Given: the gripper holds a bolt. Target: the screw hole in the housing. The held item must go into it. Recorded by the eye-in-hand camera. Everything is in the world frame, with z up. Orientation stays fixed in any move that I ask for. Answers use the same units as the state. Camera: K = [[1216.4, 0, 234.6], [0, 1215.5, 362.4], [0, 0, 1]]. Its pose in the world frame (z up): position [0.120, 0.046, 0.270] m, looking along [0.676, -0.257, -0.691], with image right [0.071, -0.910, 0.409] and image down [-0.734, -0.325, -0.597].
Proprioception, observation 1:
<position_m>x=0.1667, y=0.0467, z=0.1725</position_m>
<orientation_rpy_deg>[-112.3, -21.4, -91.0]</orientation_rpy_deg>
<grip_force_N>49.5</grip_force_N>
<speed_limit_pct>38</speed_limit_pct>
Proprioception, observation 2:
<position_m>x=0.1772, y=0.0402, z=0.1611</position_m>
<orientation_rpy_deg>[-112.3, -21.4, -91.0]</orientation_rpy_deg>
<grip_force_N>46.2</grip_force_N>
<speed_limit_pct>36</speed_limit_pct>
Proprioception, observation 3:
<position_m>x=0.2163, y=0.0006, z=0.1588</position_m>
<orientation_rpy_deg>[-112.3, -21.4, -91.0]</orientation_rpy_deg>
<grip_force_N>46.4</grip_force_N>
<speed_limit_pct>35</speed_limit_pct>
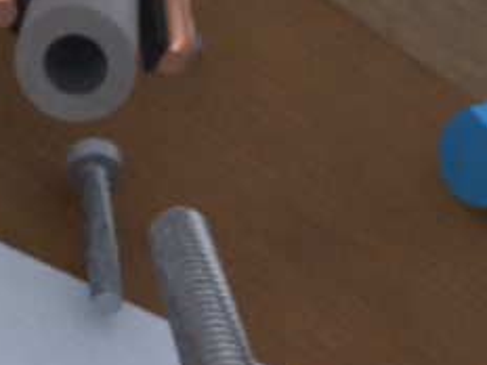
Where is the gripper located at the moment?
x=0.2163, y=0.0006, z=0.1588

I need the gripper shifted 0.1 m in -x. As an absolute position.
x=0.1163, y=0.0006, z=0.1588

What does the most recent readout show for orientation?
[-112.3, -21.4, -91.0]

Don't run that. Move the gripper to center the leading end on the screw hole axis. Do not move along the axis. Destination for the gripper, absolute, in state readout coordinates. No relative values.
x=0.2189, y=0.0234, z=0.1703

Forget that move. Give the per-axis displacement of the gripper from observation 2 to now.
x=0.0391, y=-0.0396, z=-0.0023
